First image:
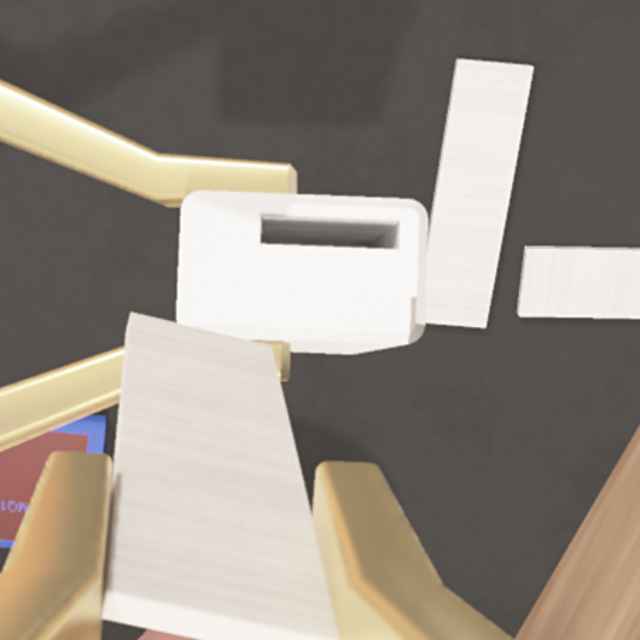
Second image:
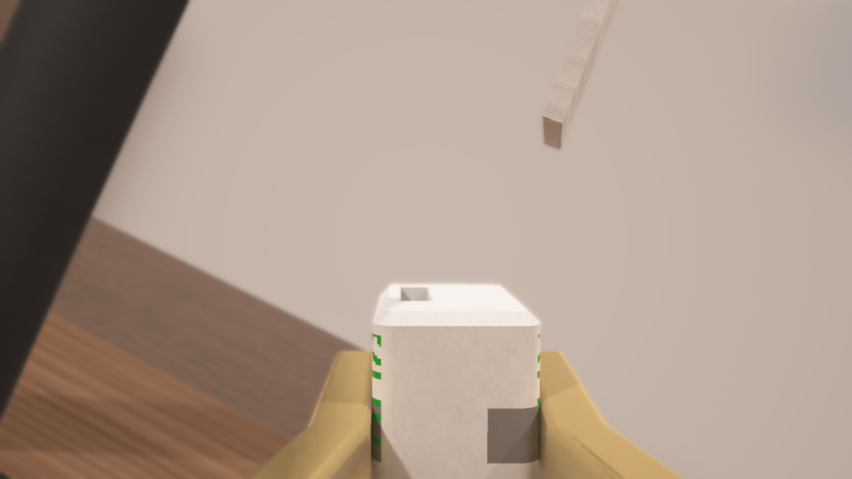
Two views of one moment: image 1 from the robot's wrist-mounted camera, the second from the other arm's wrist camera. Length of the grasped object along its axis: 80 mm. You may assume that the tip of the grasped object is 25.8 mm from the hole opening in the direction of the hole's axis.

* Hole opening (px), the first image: x=330, y=231
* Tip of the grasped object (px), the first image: x=198, y=337
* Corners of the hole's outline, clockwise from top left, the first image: x=261, y=214, x=400, y=220, x=399, y=249, x=260, y=243
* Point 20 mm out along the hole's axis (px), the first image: x=346, y=216
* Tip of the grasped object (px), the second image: x=551, y=135
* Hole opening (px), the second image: x=414, y=292
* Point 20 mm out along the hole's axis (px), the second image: x=415, y=178
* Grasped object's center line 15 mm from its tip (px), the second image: x=589, y=40
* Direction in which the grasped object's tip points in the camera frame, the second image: [-0.37, 0.93, 0.01]
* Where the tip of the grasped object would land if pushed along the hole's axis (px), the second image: x=549, y=309
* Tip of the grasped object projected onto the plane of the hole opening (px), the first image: x=196, y=343
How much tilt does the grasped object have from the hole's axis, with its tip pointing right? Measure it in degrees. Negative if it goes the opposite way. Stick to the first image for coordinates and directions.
0
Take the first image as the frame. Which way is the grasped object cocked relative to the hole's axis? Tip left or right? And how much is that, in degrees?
0°
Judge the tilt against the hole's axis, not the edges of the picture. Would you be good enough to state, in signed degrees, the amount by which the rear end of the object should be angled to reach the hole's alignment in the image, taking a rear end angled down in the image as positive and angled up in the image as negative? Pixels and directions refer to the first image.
-21°
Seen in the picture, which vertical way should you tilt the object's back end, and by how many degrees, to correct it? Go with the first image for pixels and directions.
Up, 21°
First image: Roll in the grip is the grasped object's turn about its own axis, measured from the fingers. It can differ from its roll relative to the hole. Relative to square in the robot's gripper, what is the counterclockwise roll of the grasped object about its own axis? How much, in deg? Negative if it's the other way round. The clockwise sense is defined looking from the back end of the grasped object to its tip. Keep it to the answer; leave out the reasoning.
-11
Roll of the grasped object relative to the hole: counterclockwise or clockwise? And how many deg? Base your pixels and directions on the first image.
Clockwise, 11°
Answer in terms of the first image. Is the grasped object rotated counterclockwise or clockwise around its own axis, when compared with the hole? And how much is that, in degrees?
Clockwise, 11°
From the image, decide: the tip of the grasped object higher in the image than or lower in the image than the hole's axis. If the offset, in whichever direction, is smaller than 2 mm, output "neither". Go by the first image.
Lower
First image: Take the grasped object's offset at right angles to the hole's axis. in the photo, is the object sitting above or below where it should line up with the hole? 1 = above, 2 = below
2
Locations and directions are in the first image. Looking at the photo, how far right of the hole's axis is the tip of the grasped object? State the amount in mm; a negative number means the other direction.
-23
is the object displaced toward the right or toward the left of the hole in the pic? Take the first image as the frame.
toward the left
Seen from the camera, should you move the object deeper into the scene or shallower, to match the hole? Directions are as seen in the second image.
Deeper
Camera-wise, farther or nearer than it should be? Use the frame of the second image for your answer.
Nearer
